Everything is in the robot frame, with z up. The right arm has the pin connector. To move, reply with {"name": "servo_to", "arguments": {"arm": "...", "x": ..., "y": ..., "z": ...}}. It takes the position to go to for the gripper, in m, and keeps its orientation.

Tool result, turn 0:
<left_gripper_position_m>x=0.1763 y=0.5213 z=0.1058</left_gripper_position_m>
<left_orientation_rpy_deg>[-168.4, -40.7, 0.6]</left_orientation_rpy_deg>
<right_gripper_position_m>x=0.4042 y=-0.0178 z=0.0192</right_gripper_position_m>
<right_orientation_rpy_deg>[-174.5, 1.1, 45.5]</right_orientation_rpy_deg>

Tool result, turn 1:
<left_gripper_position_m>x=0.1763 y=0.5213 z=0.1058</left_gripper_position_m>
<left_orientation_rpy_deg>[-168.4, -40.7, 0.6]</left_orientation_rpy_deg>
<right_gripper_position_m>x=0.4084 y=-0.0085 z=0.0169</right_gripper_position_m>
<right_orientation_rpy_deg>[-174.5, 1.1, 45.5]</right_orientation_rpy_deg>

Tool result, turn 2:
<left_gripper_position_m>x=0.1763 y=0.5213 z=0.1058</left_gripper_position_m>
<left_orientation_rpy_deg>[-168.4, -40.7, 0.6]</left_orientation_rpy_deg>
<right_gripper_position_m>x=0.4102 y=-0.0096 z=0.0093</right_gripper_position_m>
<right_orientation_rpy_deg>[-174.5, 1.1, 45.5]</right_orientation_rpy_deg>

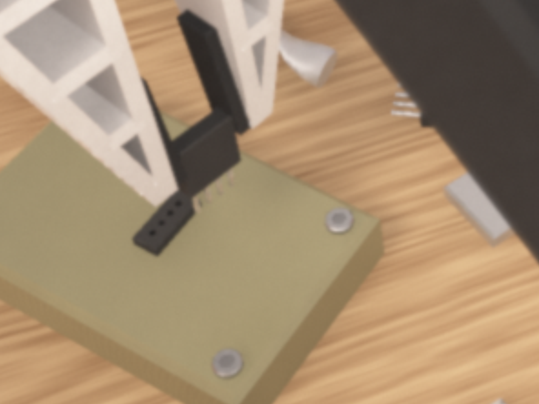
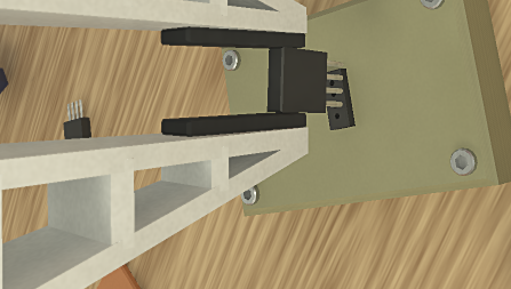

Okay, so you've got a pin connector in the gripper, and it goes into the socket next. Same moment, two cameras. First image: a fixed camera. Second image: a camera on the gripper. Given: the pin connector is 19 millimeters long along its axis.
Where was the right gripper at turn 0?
x=0.4042 y=-0.0178 z=0.0192

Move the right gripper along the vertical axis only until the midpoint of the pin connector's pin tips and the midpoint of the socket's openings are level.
{"name": "servo_to", "arguments": {"arm": "right", "x": 0.4102, "y": -0.0096, "z": -0.0080}}

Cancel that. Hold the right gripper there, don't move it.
{"name": "servo_to", "arguments": {"arm": "right", "x": 0.4102, "y": -0.0096, "z": 0.0093}}
